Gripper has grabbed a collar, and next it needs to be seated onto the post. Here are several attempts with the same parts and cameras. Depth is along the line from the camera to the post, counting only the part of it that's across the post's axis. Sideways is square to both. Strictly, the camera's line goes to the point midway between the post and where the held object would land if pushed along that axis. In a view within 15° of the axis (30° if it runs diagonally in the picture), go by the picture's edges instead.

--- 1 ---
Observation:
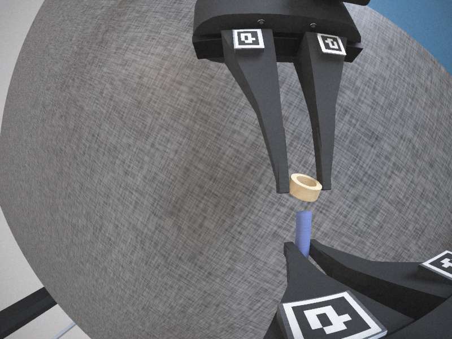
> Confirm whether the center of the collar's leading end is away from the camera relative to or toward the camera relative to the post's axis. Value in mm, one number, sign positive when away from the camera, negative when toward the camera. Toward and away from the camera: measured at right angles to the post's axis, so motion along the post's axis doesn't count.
0.8
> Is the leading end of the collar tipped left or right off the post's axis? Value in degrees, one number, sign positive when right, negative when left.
-20
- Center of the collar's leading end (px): (302, 192)
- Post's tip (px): (304, 212)
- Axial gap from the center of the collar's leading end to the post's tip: 11.5 mm

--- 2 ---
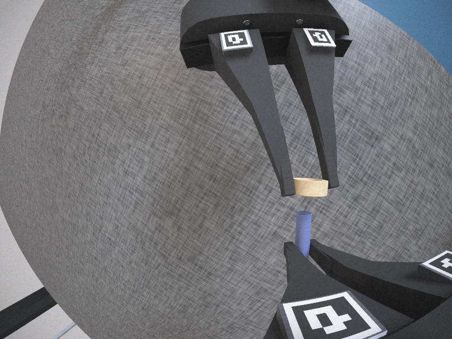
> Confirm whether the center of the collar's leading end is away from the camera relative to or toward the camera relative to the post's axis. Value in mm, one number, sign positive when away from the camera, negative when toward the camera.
-8.3
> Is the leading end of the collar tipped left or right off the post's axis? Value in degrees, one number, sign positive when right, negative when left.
-5
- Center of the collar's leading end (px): (309, 193)
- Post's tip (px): (304, 212)
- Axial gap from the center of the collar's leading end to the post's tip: 12.5 mm

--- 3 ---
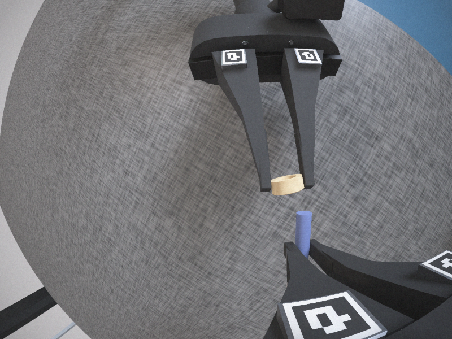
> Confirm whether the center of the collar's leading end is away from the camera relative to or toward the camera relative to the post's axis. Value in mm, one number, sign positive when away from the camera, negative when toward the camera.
0.7
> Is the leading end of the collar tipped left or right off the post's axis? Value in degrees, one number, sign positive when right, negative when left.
10
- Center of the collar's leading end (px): (288, 190)
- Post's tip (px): (304, 212)
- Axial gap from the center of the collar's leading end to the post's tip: 12.9 mm
